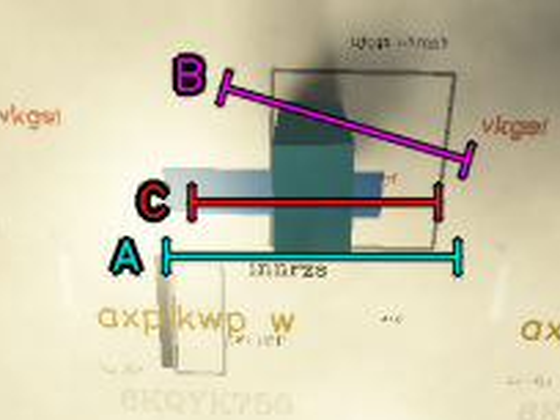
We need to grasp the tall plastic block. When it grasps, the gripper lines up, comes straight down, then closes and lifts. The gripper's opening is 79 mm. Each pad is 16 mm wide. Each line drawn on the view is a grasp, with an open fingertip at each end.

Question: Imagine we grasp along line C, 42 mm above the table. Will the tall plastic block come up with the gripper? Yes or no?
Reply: Yes
